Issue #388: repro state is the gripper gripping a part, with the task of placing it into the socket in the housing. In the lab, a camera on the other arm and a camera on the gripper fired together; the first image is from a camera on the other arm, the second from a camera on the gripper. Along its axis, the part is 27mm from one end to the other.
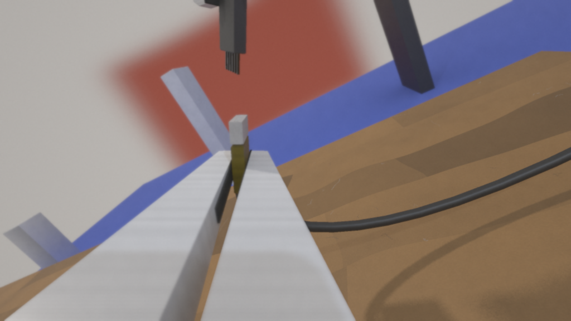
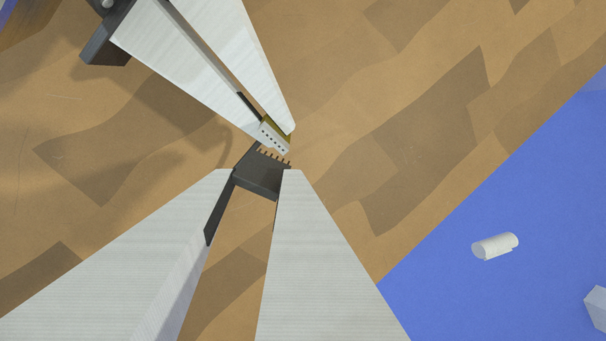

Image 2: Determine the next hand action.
Swing the part's rear end 9° to the right, pivoting on its tip. Turn it 25° clockwise, as seen from its rear end. Move the part 2 mm to the left. Then push it straight in.
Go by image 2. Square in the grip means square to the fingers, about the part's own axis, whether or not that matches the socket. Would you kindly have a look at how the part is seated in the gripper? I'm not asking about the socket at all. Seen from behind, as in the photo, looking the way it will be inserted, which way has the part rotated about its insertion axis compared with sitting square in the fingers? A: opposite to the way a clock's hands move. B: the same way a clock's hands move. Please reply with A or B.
B
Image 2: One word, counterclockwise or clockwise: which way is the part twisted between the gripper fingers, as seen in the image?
clockwise
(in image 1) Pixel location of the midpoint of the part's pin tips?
(232, 71)
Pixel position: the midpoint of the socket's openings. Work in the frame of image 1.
(238, 118)
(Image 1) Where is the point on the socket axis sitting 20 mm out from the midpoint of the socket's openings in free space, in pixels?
(234, 52)
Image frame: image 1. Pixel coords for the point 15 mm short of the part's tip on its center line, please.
(231, 18)
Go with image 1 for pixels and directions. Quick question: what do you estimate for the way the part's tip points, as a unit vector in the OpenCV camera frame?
[-0.08, 0.91, 0.41]
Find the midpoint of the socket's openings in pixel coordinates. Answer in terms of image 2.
(273, 141)
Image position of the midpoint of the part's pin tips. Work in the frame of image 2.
(275, 155)
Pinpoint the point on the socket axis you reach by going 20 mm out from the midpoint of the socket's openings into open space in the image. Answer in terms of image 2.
(267, 160)
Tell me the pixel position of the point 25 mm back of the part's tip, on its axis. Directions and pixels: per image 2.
(256, 185)
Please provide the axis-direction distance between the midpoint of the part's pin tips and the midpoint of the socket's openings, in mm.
14 mm
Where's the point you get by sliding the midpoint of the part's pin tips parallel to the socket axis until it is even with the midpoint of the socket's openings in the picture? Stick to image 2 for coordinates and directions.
(278, 141)
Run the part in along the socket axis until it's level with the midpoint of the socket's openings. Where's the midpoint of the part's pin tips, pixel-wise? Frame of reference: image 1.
(235, 117)
